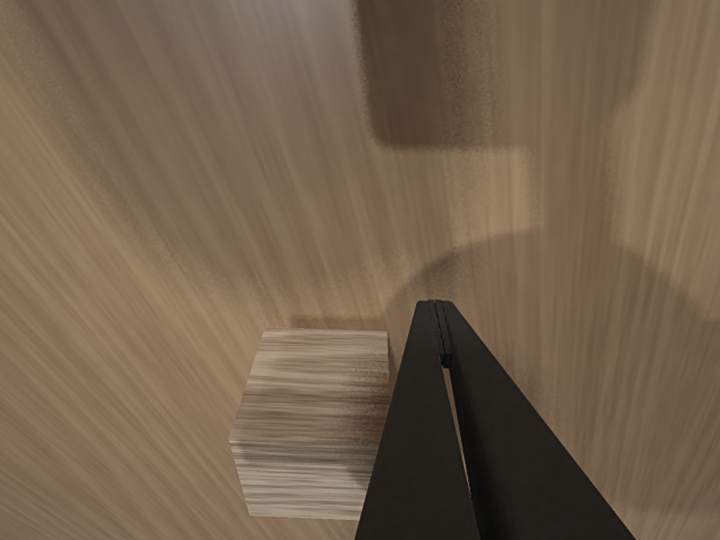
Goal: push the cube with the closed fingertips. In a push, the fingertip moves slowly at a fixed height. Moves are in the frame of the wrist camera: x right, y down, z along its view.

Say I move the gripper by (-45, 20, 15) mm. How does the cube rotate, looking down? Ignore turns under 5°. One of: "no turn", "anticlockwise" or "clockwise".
anticlockwise

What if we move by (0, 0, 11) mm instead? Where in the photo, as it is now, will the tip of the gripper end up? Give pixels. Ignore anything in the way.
(426, 303)
